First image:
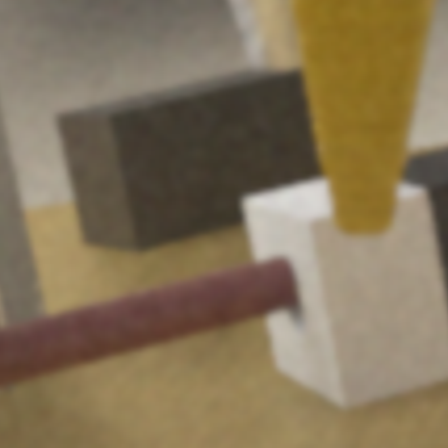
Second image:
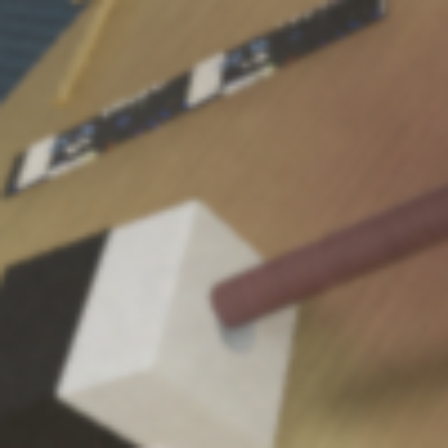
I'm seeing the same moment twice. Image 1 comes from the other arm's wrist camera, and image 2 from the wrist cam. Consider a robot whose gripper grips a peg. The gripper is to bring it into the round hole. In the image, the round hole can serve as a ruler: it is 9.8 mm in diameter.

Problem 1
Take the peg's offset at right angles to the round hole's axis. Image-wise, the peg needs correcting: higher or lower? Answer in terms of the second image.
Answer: Lower
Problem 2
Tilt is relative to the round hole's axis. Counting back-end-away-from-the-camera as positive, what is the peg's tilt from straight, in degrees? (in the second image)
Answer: 3 degrees
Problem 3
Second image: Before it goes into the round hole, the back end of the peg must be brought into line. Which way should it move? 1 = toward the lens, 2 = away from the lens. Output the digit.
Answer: 1
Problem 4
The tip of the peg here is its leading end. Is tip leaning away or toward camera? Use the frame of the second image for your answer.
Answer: toward
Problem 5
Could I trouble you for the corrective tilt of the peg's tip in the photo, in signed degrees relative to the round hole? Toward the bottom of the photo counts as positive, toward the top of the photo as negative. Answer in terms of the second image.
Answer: -5°
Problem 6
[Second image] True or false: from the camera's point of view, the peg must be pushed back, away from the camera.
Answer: True
